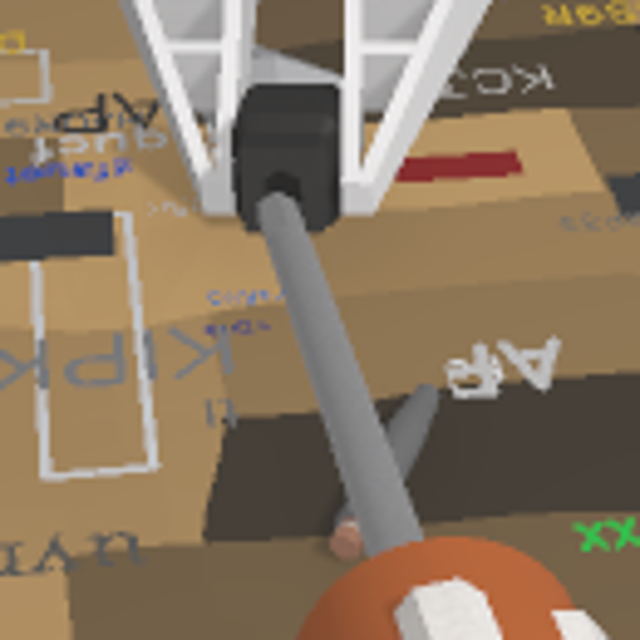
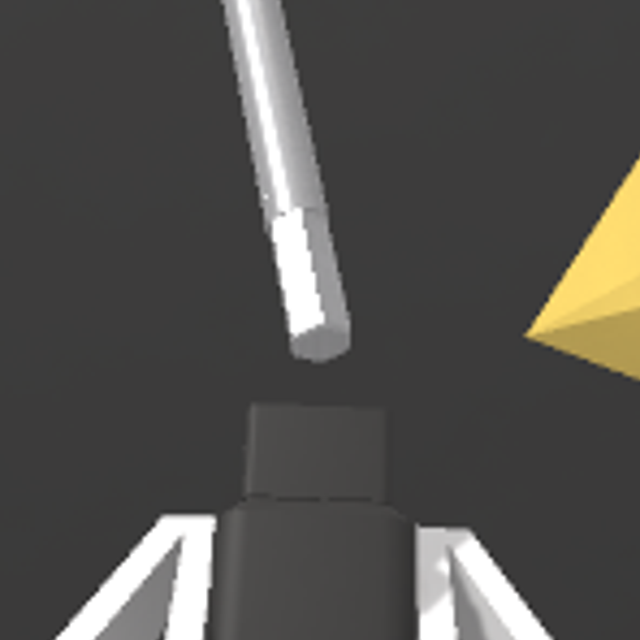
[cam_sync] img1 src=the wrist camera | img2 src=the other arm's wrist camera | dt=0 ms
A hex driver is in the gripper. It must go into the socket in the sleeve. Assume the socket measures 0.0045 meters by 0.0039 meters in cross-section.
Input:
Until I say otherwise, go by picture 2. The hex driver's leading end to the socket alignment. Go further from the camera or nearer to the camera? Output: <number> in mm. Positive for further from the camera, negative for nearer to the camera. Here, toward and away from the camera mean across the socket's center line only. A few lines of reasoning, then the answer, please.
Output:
Picture 2: tip at (322,344), socket at (318,445)
Picture 1: tip at (276,210), socket at (282,191)
Let g be the gap along the axis, d the offset away from picture 2's camera, and s the offset to the right in picture 2
s ≈ 0.0 mm
In picture 2 it looks 6.4 mm out along the axis: 0.86 g - 0.5 d = 6.4
In picture 1 it looks 2.0 mm out along the axis: 0.28 g + 0.92 d + 0.28 s = 2.0
Solving: g = 7.4 mm, d = -0.1 mm
=> +0.1
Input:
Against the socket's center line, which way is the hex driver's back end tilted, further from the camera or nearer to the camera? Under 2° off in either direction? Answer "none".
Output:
further
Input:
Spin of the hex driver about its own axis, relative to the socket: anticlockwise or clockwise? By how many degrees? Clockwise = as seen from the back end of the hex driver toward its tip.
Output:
Unclear from this view: probably between 21° clockwise and 8° anticlockwise. I'd look again from closer, or from another side.
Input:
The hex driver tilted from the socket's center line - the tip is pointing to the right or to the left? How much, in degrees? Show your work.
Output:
Tip at (322,344)
30 mm back along its center line: (257,31)
If it were straight, that would be at (335,8)
The difference has a component of 76.6 px to the left
At about 13.35 px/mm, that's 76.6 / 13.35 = 5.7 mm
Its back end leans asin(5.7 / 30) = 11° that way, so its tip points to the right
=> right, 11°
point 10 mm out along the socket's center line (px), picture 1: (275,218)
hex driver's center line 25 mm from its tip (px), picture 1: (310,306)
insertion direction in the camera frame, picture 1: [-0.06, -0.47, 0.88]
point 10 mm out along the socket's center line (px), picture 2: (323,311)
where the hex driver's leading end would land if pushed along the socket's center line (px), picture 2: (318,445)
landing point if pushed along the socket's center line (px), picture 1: (282,190)
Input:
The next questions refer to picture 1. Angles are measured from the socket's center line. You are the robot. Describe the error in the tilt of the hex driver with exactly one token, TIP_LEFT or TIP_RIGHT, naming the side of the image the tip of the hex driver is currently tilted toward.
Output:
TIP_LEFT
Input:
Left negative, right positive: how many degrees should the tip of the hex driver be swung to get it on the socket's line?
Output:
12°
